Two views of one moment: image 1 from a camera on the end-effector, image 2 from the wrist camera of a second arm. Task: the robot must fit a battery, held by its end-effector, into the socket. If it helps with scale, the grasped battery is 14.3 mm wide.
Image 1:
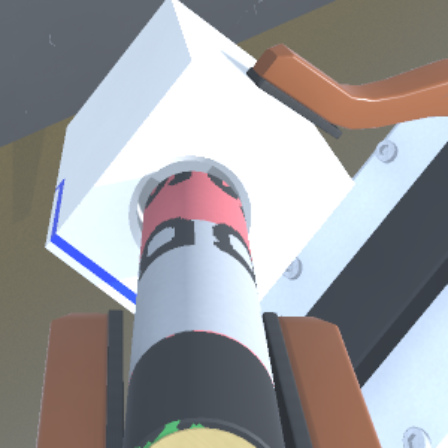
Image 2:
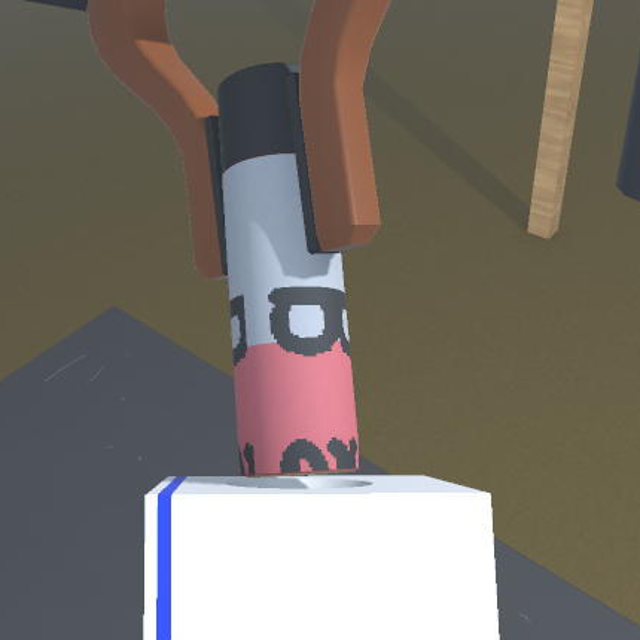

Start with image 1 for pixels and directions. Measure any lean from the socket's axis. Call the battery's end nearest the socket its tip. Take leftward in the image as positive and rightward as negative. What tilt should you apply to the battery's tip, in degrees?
4°

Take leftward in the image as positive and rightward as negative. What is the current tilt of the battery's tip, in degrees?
-4°
